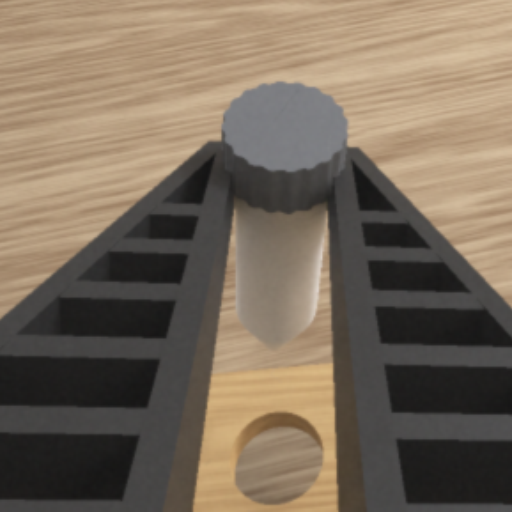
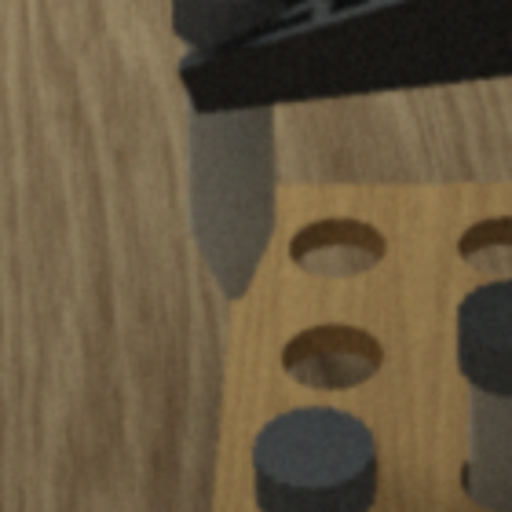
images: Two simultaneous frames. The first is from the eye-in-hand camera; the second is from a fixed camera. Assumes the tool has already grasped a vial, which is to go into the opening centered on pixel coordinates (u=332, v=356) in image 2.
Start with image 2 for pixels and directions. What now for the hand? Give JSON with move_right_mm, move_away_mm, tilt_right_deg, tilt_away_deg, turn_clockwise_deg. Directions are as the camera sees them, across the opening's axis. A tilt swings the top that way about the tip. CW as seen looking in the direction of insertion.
{"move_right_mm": 15.3, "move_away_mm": -2.0, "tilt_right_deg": -1, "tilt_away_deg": -8, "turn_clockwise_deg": 0}
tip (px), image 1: (274, 342)
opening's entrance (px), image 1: (276, 456)
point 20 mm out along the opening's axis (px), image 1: (263, 401)
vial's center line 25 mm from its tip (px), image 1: (278, 260)
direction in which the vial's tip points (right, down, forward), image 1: [-0.10, 0.73, 0.68]
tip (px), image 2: (234, 294)
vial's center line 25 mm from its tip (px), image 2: (231, 156)
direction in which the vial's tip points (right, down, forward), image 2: [0.00, 0.93, 0.37]
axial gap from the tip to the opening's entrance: 12.1 mm
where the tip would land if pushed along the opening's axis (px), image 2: (237, 353)
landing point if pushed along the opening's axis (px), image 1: (281, 376)
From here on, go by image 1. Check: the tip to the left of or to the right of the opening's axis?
right
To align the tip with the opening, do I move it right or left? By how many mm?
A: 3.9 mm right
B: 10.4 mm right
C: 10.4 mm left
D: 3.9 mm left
D
